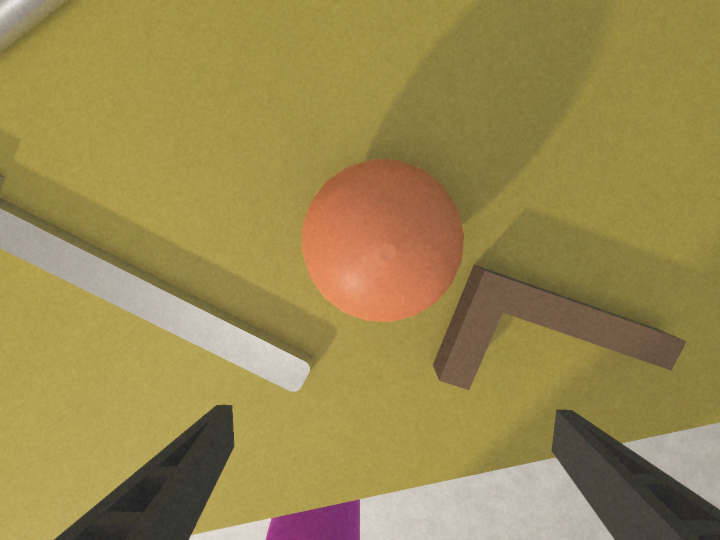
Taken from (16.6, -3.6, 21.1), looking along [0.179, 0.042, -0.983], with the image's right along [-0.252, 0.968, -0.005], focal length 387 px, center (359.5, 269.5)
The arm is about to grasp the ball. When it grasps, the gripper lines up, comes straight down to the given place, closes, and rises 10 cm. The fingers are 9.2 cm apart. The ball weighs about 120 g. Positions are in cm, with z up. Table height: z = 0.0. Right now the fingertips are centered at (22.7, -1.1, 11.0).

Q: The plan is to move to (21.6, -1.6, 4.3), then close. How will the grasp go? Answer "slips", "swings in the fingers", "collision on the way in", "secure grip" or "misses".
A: slips

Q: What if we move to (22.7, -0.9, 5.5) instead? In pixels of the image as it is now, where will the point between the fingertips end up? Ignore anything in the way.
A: (389, 354)

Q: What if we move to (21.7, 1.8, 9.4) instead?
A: (483, 393)
